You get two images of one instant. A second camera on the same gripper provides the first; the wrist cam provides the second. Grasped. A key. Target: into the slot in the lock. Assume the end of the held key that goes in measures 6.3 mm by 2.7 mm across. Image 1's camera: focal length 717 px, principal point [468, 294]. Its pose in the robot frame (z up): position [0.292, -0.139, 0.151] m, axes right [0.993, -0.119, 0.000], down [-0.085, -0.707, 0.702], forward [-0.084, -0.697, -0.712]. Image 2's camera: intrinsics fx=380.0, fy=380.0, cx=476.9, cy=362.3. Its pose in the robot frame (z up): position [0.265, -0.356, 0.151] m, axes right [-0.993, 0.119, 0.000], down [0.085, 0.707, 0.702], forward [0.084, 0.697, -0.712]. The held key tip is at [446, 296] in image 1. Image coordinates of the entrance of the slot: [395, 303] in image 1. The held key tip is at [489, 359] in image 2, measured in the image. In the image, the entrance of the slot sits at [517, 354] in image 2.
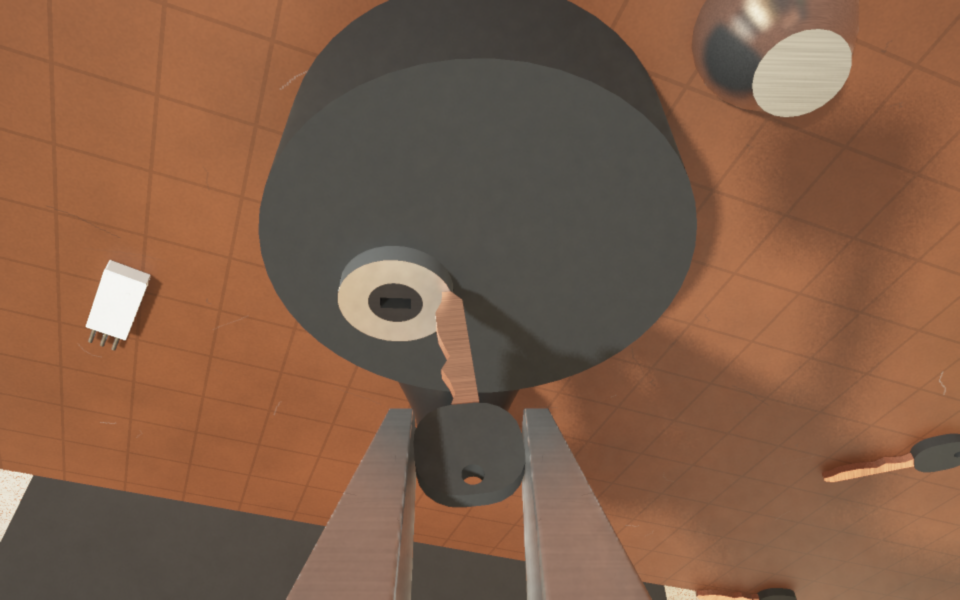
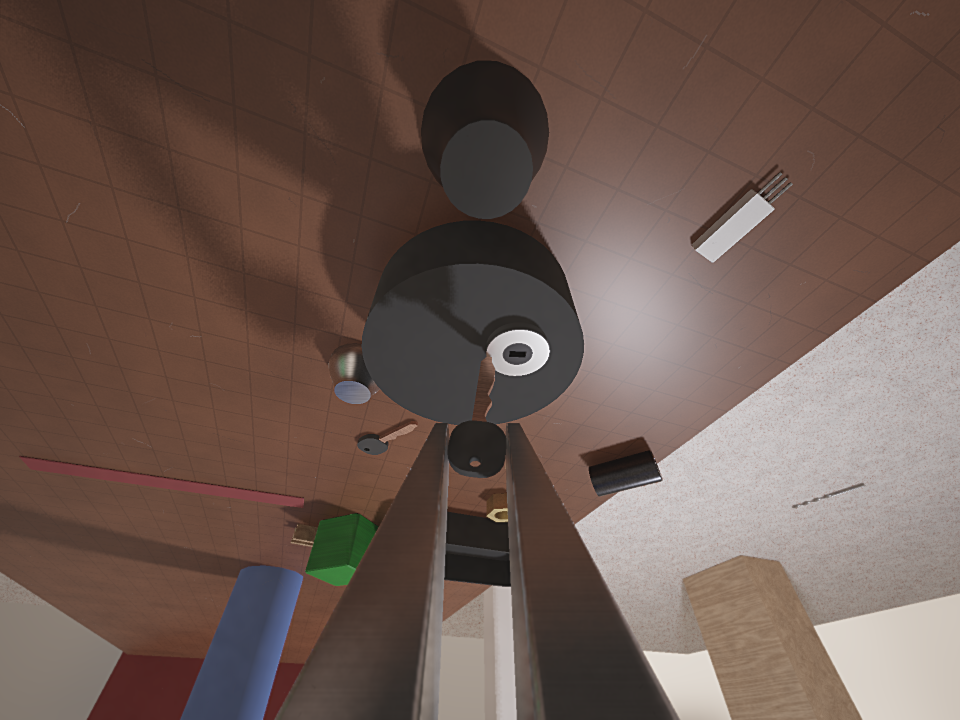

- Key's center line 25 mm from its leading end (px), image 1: [458, 382]
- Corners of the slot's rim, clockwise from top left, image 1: [379, 297], [410, 298], [410, 308], [380, 307]
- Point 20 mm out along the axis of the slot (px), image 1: [388, 373]
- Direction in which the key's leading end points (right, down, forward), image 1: [-0.12, -0.67, 0.74]
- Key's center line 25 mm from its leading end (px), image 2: [482, 408]
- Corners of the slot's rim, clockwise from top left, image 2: [509, 350], [526, 351], [525, 357], [508, 356]
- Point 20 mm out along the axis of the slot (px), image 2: [521, 391]
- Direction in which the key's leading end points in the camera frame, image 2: [0.12, -0.73, 0.68]
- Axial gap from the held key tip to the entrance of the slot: 0.3 mm
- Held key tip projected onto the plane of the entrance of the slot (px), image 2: [489, 358]
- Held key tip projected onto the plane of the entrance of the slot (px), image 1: [446, 295]
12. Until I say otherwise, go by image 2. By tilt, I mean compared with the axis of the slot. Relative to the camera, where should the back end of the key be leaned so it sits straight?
Toward the camera
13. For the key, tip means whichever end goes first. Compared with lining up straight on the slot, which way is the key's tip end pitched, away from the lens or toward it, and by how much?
Toward the lens, 2°
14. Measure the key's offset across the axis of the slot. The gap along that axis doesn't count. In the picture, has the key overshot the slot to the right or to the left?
It has overshot to the left.
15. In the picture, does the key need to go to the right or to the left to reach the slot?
It needs to go to the right.
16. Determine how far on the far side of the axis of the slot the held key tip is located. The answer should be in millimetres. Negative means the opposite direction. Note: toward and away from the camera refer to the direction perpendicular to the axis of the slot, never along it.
1.3
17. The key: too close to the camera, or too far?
Too far
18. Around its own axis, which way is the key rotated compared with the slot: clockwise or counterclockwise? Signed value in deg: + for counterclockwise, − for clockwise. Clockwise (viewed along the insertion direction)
3
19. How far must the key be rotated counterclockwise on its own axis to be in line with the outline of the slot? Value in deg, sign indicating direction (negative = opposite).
-3
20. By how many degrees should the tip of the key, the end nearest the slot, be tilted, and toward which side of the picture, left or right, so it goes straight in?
7° to the left
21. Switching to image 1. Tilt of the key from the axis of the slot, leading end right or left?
Left
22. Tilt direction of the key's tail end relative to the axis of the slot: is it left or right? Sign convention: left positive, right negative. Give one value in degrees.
-7
